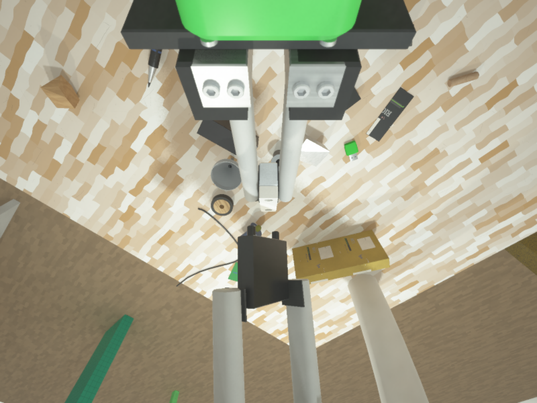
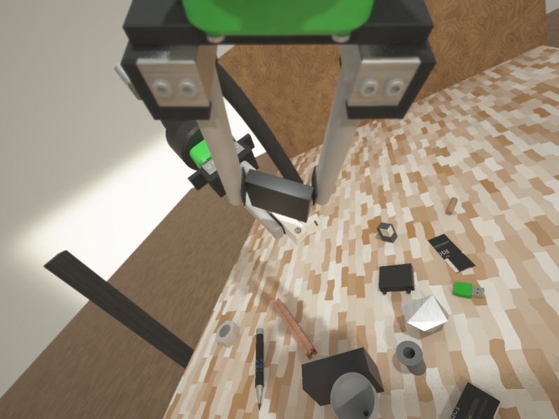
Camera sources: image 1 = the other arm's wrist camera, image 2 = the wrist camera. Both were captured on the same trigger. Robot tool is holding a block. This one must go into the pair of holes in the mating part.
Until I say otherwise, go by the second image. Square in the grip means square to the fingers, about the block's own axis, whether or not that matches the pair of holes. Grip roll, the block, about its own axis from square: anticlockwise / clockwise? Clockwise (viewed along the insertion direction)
clockwise
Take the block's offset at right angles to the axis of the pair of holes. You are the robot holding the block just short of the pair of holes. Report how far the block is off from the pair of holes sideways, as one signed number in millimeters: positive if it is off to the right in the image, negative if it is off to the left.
-3 mm
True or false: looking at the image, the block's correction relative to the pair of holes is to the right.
True
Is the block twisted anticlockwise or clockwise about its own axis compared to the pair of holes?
anticlockwise
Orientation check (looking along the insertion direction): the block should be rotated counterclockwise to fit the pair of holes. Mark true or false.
False
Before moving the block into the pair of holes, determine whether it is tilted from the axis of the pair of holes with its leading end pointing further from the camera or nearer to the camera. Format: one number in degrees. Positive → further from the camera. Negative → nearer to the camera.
-3
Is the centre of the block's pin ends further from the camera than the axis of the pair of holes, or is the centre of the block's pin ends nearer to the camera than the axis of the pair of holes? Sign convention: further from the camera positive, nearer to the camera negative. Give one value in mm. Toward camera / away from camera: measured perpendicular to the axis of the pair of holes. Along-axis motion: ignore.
0
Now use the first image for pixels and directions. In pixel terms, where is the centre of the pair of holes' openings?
(268, 205)
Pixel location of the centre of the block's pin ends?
(264, 228)
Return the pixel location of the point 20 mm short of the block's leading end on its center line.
(265, 258)
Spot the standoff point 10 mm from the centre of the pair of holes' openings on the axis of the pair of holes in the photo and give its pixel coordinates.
(268, 219)
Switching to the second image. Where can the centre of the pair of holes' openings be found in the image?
(285, 217)
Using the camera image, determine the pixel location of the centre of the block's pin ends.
(281, 211)
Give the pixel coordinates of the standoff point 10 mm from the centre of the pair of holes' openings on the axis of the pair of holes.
(285, 213)
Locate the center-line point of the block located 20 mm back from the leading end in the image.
(280, 201)
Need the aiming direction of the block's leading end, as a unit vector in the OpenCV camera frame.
[0.04, 0.39, 0.92]
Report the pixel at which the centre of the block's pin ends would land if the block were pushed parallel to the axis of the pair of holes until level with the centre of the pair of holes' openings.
(281, 218)
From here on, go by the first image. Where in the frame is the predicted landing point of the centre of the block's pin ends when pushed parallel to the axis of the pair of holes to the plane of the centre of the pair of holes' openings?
(264, 205)
